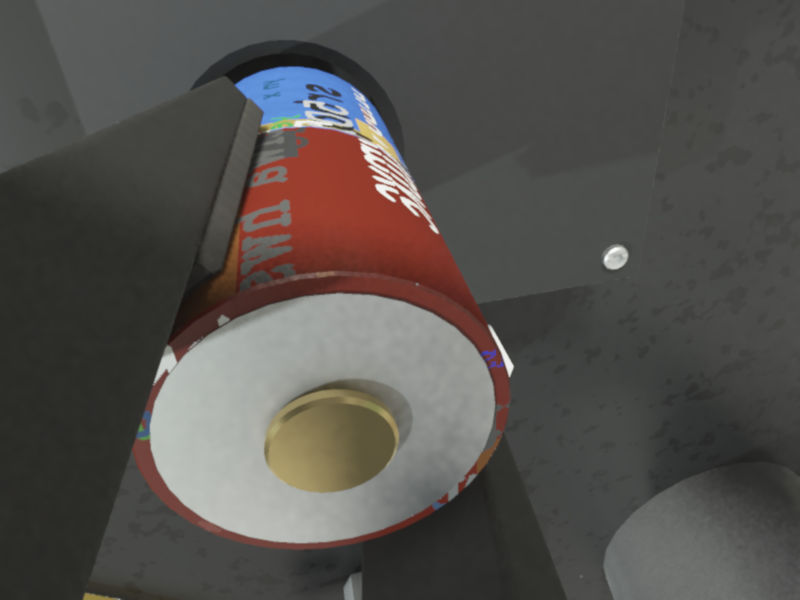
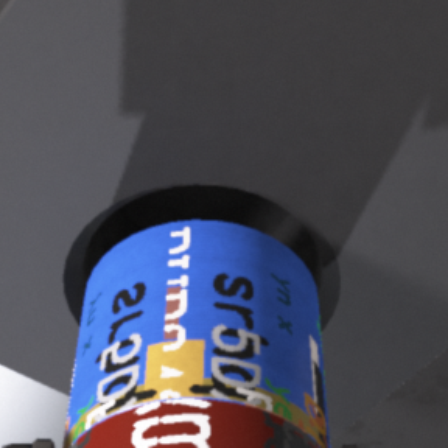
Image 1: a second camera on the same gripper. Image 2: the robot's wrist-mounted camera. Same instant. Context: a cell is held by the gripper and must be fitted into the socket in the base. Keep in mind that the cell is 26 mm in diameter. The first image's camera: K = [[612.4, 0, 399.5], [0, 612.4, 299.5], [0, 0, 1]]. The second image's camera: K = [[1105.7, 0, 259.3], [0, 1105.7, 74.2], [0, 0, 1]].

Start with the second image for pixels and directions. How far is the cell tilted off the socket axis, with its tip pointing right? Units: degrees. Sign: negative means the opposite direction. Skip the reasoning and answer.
-0.1
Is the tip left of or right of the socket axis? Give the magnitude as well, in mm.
0.0 mm
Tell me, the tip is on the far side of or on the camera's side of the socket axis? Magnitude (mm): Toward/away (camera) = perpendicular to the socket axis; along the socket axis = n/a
Camera's side, 0.7 mm
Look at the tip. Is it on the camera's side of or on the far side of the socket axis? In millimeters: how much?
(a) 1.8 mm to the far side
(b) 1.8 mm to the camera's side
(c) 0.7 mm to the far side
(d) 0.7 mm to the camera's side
d
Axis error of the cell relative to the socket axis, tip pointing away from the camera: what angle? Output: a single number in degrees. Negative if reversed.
0.0
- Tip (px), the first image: (297, 166)
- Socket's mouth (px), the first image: (293, 161)
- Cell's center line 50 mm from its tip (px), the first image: (331, 436)
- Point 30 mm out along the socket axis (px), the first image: (304, 270)
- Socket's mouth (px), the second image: (202, 288)
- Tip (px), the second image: (202, 304)
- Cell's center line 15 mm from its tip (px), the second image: (198, 414)
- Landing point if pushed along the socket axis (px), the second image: (202, 284)
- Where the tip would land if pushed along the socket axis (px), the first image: (296, 158)
